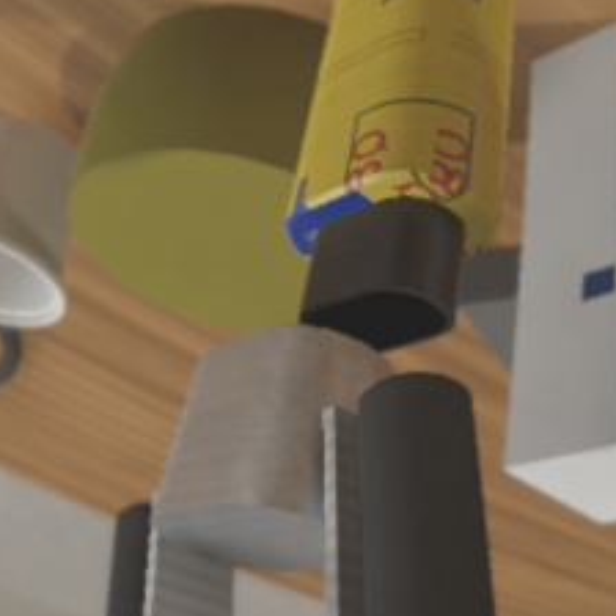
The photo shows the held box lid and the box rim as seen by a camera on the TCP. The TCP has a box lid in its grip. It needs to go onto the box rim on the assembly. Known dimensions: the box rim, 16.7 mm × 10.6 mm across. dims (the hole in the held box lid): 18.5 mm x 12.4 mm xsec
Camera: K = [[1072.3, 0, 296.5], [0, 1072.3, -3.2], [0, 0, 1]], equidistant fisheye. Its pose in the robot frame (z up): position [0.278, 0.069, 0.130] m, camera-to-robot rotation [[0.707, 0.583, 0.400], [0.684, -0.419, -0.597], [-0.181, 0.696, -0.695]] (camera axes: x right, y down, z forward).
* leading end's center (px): (297,372)
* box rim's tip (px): (375,323)
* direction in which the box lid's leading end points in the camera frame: [0.21, -0.66, 0.72]
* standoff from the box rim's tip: 4 mm
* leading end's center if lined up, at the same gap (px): (369,356)
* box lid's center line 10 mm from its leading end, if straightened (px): (278,462)
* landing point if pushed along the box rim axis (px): (303,340)
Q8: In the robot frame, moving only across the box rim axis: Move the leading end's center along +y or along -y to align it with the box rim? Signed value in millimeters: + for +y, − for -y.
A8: +9
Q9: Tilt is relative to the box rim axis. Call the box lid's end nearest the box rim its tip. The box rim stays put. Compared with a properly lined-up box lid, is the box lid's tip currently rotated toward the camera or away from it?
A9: The tip is rotated 2.2° away from the camera.
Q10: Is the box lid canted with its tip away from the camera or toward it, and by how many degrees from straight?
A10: Tip away from the camera, 2.2°
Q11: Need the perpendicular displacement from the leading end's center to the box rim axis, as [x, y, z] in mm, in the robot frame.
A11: [0.8, 9.2, 0.0]
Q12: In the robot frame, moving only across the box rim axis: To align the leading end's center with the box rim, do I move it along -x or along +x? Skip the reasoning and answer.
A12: +x
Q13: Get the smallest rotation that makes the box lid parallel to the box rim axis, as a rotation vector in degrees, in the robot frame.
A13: [0, 3, 0]
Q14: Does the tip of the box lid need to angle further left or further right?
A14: Further left
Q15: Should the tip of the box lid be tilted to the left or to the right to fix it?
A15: The tip should be tilted to the left.
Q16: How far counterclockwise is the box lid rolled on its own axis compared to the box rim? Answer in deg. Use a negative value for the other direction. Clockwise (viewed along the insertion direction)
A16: +1.3
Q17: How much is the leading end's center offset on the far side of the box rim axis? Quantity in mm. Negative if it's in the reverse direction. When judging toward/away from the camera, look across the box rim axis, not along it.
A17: +6
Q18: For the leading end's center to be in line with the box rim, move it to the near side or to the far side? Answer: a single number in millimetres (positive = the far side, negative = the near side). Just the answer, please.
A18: -6
